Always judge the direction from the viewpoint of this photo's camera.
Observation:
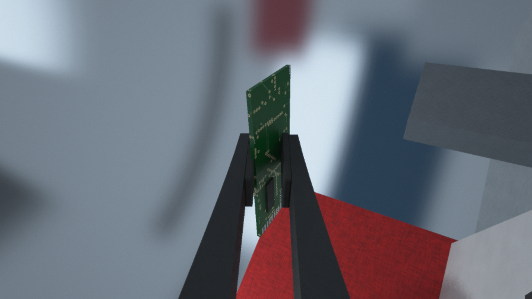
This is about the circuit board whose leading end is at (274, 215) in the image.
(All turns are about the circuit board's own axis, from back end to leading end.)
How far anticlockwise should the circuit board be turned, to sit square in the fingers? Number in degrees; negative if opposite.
28

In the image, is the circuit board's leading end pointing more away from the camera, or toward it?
away

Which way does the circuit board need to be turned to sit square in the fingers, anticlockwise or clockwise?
anticlockwise
